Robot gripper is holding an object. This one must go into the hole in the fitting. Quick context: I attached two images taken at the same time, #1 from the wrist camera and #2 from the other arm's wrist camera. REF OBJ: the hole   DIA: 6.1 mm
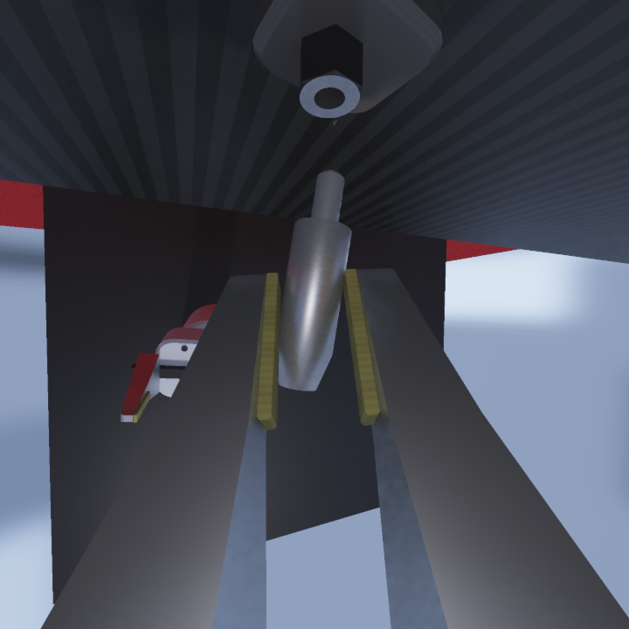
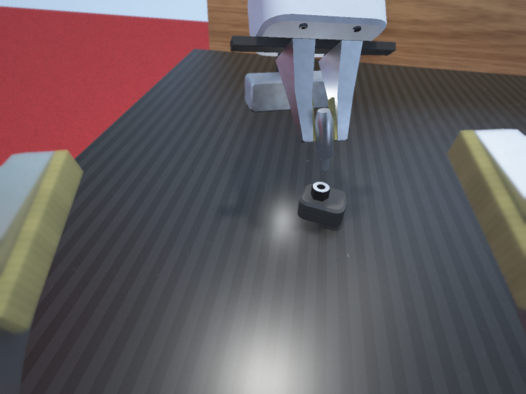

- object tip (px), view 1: (331, 175)
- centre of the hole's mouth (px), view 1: (329, 98)
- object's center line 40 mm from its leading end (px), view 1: (299, 376)
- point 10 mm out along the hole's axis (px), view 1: (328, 150)
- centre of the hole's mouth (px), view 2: (321, 186)
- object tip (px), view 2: (325, 169)
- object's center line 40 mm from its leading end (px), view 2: (323, 113)
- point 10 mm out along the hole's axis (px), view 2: (323, 175)
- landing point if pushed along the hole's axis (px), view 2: (321, 186)
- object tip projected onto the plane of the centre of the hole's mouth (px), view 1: (332, 98)
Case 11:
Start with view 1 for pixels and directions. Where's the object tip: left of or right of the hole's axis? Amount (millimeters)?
right, 1 mm
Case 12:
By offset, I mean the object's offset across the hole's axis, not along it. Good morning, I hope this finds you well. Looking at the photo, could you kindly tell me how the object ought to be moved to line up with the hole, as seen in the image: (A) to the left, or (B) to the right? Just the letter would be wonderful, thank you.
A
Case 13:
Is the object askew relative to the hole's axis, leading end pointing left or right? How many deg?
right, 8°
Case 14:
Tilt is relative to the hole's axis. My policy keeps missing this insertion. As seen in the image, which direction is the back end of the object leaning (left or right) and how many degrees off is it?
Left, 8 degrees
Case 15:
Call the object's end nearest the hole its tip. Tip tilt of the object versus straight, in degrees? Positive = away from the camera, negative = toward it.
+5°
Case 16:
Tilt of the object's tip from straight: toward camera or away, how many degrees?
Away, 5°
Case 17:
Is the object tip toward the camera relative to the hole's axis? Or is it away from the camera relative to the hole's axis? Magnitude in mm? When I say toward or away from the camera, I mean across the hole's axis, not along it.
0 mm
